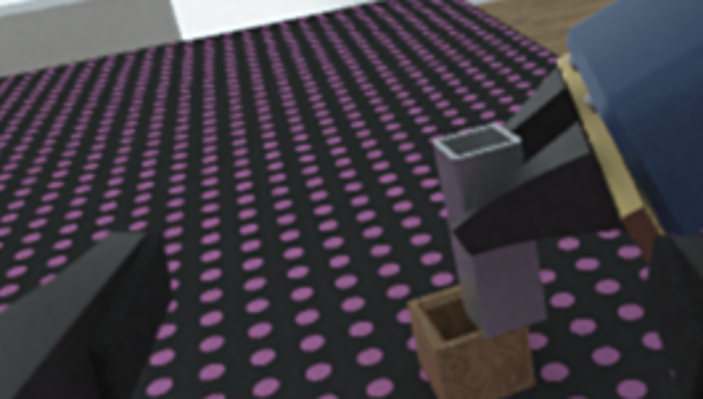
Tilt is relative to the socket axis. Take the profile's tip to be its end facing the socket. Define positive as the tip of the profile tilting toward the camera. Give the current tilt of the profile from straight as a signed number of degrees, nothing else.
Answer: 4

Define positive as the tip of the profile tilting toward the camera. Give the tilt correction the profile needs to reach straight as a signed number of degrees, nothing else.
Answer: -4

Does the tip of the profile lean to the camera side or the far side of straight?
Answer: It leans to the camera side, by 4°.

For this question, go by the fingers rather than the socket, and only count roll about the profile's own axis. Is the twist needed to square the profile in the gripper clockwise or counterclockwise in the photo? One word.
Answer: clockwise

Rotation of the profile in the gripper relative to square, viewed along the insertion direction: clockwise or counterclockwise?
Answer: Counterclockwise

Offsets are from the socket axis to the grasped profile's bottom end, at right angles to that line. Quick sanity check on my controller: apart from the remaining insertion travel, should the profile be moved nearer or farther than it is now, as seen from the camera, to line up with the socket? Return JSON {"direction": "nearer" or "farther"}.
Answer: {"direction": "farther"}

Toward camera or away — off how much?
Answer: 7.1 mm toward the camera.

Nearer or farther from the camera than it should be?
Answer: nearer

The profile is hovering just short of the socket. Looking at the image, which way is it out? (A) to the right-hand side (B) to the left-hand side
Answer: A
